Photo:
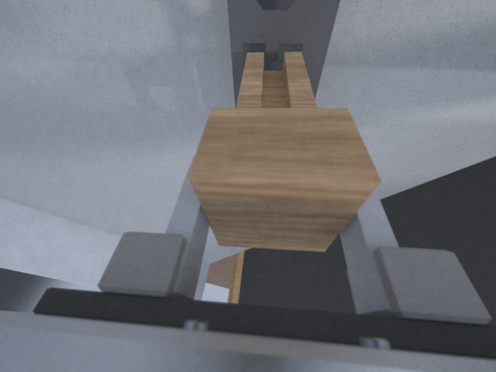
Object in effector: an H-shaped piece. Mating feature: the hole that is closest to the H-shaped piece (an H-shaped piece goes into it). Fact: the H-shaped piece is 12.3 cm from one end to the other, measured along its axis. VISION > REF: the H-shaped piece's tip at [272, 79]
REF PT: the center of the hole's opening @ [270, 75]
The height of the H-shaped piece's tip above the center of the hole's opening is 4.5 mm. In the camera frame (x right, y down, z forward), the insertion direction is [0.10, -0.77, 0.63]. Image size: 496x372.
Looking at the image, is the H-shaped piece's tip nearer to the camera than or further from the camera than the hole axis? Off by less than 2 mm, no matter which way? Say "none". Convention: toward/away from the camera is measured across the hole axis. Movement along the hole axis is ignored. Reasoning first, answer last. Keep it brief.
Leading end at [272, 79], hole at [270, 75]
Gap along the axis ≈ 4.5 mm
Pushed straight in, it lands at [272, 77]
Its miss has a component of 1.8 px further from the camera
Scale that way ≈ 1.38 px/mm
Offset = 1.8 / 1.38 = 1.3 mm
Answer: none

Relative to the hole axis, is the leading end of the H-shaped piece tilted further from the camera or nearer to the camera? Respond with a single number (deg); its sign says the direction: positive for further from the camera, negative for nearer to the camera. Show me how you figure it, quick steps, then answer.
If it were straight, the H-shaped piece would be seen about 21° from end-on
It's seen about 23° from end-on
Its tail end leans 23 - 21 = 2° further from the camera, so its leading end points nearer to the camera
Answer: -2

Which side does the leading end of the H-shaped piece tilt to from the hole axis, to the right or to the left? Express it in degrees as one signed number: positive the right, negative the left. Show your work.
Leading end at [272, 79]
50 mm back along its center line: [272, 115]
If it were straight, that would be at [270, 113]
The difference has a component of 2.5 px to the right
At about 1.65 px/mm, that's 2.5 / 1.65 = 1.5 mm
Its tail end leans asin(1.5 / 50) = 2° that way, so its leading end points to the left
Answer: -2
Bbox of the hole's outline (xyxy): [243, 42, 302, 102]
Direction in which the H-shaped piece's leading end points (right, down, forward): [0.07, -0.79, 0.61]
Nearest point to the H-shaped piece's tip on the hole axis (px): [270, 77]
